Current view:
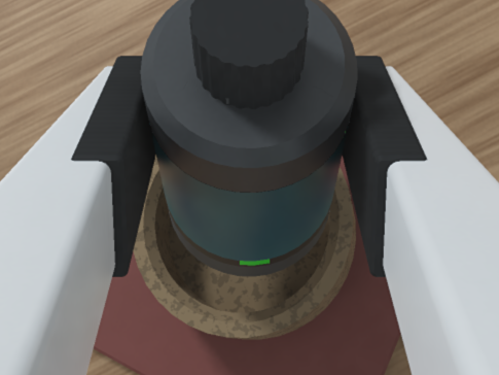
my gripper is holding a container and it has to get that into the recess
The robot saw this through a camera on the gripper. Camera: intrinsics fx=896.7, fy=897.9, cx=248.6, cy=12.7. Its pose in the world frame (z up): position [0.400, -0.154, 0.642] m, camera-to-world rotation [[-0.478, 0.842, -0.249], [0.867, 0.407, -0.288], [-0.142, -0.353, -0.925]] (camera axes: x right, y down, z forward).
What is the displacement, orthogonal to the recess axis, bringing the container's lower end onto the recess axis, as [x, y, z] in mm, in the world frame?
[3.8, -1.1, 0.0]

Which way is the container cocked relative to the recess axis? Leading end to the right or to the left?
Left

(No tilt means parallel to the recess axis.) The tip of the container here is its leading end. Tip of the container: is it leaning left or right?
Left.
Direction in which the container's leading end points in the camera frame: [0.00, 0.54, 0.84]

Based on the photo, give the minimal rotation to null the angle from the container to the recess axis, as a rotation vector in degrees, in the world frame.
[1, 14, 0]
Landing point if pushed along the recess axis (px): x=253, y=203

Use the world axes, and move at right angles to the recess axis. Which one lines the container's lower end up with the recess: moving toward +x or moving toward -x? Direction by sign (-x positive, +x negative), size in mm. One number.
-4
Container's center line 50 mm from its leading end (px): x=249, y=76

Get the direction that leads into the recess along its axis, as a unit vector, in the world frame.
[0.00, 0.00, -1.00]
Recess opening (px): x=239, y=218
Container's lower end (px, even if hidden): x=249, y=198
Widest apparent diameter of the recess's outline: 182 px
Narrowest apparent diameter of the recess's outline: 175 px

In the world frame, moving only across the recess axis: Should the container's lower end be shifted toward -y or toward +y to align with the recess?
-y

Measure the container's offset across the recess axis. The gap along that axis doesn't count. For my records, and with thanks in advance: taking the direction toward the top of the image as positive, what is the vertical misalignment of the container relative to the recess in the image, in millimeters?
+3 mm

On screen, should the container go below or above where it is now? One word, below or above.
below
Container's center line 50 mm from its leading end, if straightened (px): x=199, y=142

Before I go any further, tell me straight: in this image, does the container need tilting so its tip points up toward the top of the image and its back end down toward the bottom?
Yes
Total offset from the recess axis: 4 mm
